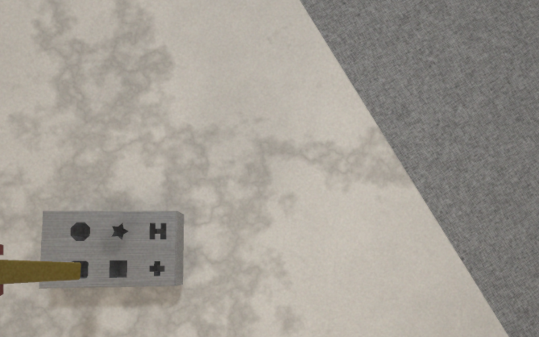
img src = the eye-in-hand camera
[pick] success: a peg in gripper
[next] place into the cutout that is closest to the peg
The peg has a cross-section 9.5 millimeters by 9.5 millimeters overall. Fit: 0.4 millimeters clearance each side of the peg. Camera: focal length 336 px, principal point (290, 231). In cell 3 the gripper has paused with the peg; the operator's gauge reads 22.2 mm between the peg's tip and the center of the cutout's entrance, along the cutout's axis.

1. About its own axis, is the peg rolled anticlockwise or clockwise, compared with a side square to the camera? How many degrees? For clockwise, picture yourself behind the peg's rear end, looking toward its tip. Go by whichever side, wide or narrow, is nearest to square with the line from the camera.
0°
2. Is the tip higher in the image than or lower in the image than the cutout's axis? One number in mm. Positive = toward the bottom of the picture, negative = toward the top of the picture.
0.6
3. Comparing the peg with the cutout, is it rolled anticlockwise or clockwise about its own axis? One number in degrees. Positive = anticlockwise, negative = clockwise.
0
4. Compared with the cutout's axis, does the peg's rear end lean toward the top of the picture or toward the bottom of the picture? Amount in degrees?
up, 1°
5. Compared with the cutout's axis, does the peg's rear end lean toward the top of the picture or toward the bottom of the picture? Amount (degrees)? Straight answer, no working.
up, 1°
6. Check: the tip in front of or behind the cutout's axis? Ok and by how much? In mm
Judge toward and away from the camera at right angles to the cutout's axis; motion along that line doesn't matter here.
in front, 8.1 mm
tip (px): (71, 271)
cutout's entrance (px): (78, 269)
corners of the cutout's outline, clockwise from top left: (70, 261), (87, 261), (87, 278), (69, 278)
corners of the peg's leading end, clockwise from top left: (62, 262), (81, 262), (79, 279), (61, 280)
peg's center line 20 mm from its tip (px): (47, 271)
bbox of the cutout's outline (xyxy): [69, 261, 87, 278]
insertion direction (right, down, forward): [-0.07, 0.08, 0.99]
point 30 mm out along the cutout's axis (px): (46, 271)
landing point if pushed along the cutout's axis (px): (92, 270)
